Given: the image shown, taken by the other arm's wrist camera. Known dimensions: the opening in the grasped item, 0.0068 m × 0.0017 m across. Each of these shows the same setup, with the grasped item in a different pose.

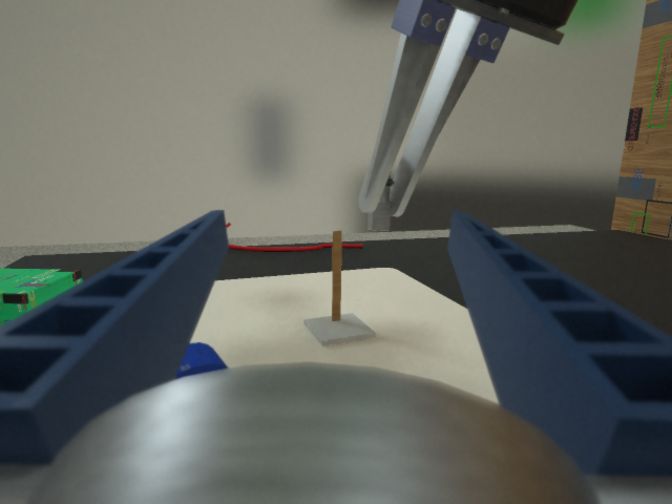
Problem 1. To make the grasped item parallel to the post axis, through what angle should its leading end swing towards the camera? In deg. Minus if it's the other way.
0
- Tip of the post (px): (337, 230)
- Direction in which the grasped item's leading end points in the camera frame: [-0.03, 0.98, 0.22]
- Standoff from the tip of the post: 3.1 mm

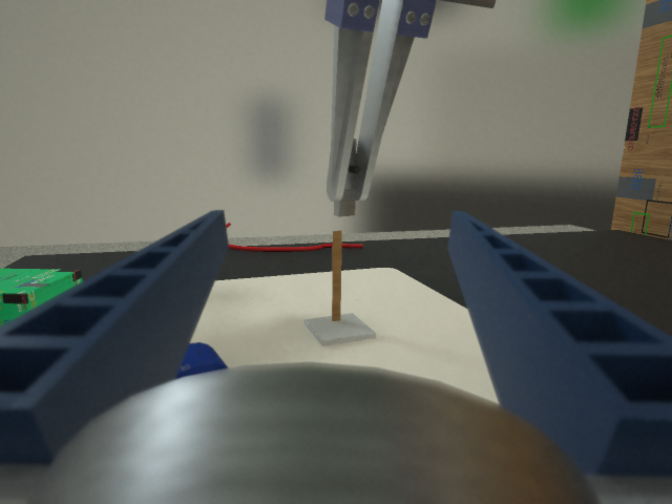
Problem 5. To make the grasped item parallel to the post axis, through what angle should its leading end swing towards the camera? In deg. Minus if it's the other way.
2
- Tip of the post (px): (337, 230)
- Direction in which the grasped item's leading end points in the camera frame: [-0.04, 0.97, 0.25]
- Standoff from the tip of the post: 10.3 mm

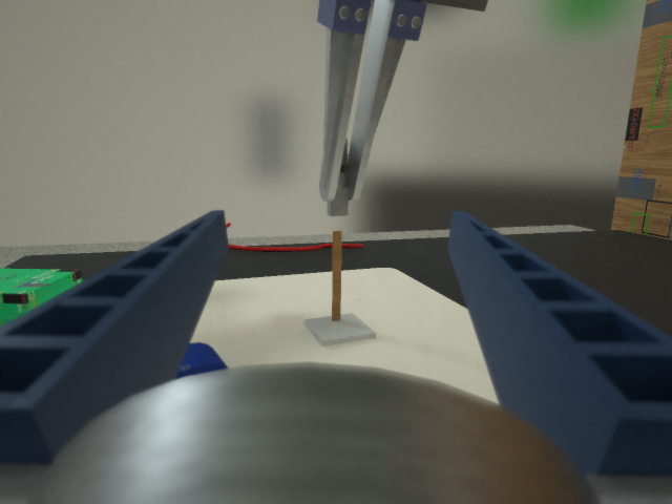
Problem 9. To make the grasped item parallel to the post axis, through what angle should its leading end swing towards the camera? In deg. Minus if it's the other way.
0
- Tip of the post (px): (337, 230)
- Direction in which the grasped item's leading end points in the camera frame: [-0.01, 0.97, 0.22]
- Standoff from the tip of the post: 10.0 mm
